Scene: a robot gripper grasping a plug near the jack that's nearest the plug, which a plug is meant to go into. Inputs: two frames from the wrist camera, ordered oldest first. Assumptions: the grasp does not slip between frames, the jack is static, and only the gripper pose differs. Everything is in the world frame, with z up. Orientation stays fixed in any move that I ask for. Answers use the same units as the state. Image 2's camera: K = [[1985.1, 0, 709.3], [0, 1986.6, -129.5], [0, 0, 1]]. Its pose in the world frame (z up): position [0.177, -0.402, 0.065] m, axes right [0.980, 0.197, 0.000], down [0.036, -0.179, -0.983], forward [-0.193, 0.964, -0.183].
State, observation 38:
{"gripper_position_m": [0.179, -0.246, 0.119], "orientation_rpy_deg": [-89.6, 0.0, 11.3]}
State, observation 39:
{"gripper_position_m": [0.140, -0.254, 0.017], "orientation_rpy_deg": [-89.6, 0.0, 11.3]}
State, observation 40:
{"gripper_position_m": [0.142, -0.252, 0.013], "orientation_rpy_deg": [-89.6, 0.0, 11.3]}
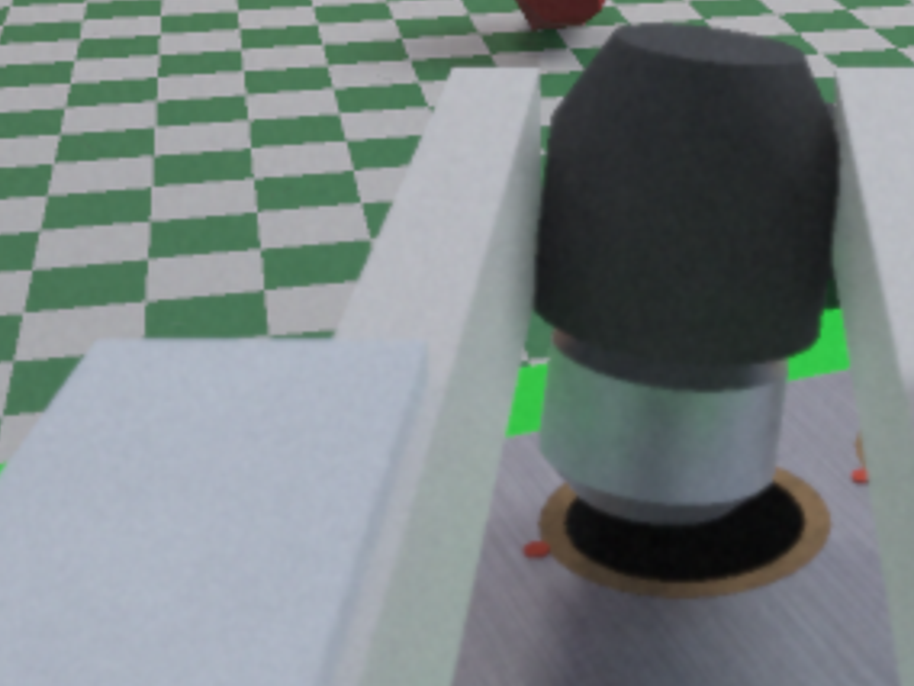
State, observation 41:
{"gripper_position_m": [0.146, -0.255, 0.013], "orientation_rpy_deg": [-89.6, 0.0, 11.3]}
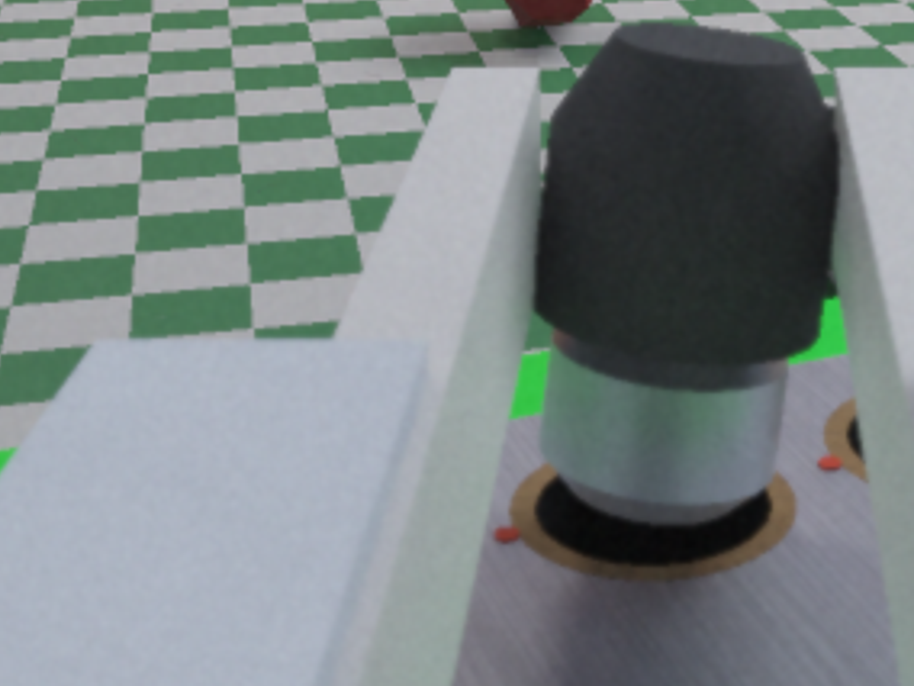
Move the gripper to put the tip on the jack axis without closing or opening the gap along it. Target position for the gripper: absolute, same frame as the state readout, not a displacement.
[0.145, -0.251, 0.013]
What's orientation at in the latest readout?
[-89.6, 0.0, 11.3]
